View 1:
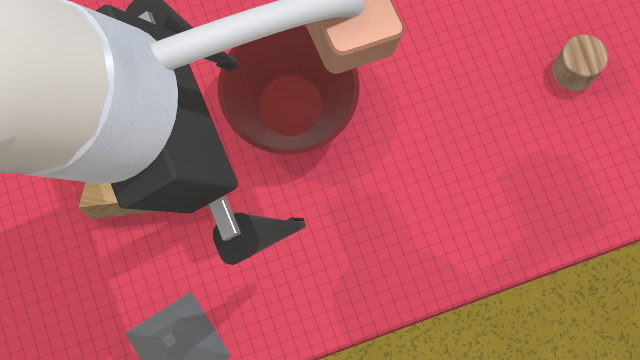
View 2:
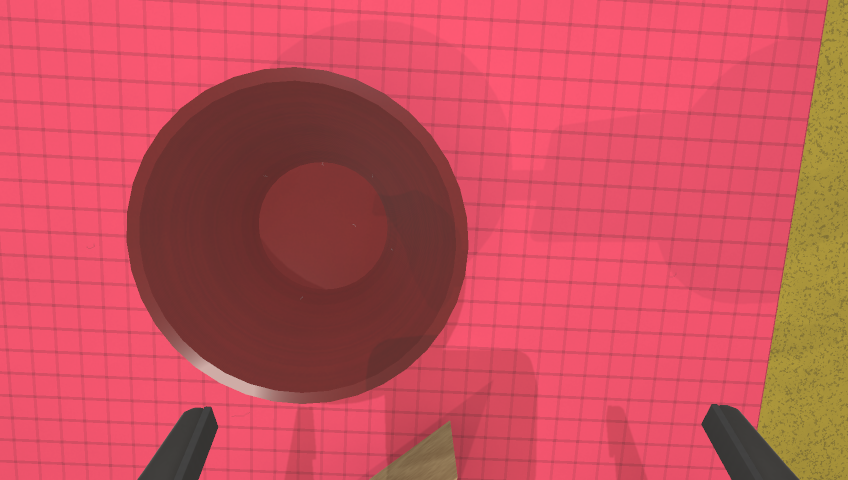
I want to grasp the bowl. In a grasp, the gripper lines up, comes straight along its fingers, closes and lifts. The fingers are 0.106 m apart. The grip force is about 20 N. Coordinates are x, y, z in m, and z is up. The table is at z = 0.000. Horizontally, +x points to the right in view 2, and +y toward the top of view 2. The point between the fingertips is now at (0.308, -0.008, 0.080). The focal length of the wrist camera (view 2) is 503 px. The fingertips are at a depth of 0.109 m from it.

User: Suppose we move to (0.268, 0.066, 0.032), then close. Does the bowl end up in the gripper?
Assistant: No

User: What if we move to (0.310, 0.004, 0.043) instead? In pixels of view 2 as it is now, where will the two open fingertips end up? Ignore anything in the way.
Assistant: (271, 312) and (641, 312)

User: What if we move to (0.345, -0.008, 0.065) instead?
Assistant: (391, 383) and (816, 381)

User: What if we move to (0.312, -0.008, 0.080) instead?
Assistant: (236, 415) and (725, 413)

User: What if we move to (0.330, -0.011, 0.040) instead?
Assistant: (345, 359) and (700, 358)

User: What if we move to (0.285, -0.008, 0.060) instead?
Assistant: (158, 376) and (574, 375)
